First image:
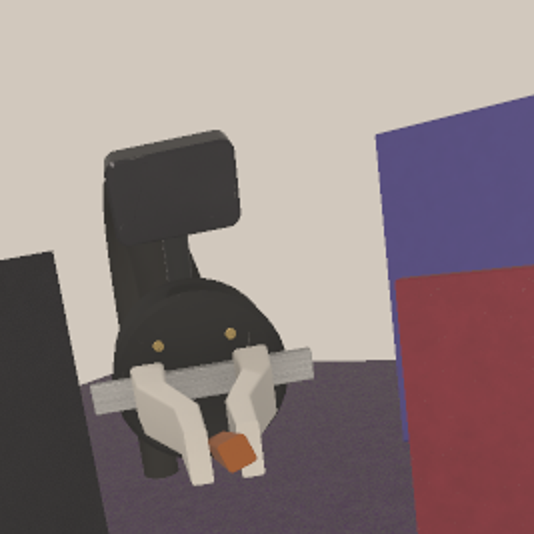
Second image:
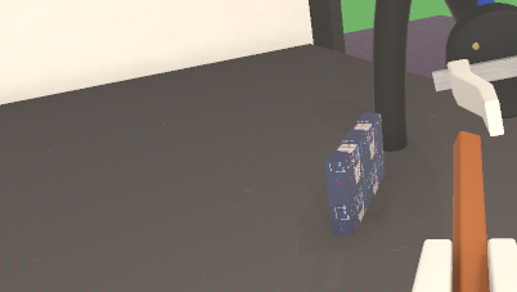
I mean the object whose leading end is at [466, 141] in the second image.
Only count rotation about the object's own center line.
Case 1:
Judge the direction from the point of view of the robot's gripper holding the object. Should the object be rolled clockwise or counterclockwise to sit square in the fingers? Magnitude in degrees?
18.8° counterclockwise
